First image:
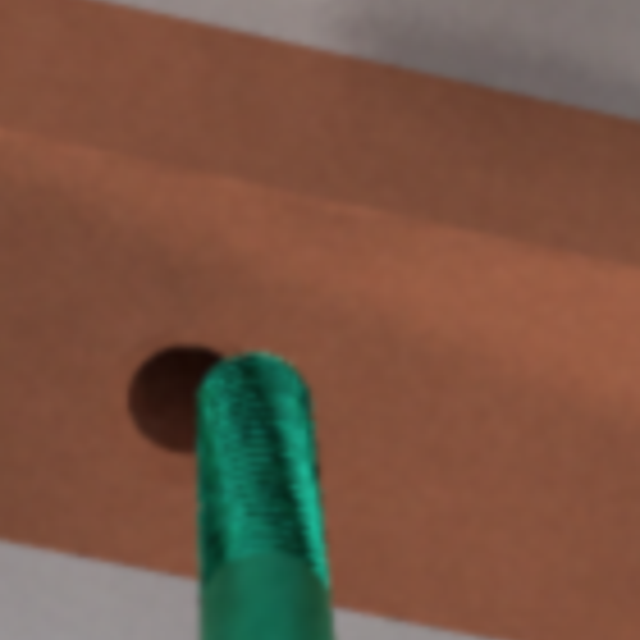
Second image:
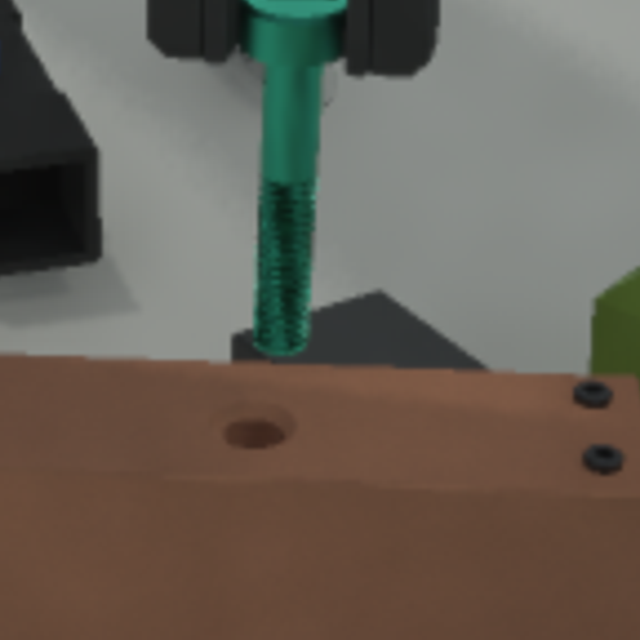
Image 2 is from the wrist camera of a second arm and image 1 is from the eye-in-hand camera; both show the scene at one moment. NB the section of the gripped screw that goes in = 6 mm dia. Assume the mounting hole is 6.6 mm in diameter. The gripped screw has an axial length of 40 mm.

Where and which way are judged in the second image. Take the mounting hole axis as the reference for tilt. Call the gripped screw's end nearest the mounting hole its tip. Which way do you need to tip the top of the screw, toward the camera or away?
away

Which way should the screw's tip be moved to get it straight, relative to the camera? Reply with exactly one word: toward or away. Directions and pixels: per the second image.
toward

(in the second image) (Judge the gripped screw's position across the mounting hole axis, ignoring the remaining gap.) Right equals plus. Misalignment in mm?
2.7 mm

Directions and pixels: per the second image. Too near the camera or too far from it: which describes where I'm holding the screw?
Too far from it.

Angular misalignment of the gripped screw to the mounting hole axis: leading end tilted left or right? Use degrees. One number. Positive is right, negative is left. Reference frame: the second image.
-1

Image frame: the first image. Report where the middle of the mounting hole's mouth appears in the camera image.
(187, 409)

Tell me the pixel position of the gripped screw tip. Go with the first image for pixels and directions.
(254, 402)

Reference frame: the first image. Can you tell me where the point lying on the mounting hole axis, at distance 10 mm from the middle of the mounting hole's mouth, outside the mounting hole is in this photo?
(185, 487)

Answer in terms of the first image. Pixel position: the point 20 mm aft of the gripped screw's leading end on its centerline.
(265, 602)

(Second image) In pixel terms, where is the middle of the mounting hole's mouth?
(252, 424)

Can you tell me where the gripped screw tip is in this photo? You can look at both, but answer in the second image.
(280, 341)

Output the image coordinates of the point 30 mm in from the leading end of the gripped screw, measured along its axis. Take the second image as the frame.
(293, 86)

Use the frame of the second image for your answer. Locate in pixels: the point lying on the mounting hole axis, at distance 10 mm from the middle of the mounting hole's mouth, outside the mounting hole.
(254, 343)

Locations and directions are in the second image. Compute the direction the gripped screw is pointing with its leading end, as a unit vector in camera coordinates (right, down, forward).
[0.00, 0.83, 0.56]

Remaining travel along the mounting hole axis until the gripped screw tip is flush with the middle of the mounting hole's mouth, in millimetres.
7.7 mm

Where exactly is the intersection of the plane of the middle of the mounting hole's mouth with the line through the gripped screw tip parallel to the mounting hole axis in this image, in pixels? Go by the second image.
(278, 403)

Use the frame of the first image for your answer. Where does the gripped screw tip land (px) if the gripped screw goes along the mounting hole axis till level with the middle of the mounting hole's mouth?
(251, 345)

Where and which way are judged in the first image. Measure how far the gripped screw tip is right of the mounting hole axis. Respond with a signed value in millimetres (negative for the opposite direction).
3.5

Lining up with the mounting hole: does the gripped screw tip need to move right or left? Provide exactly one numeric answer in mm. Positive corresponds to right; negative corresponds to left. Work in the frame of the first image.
-3.5
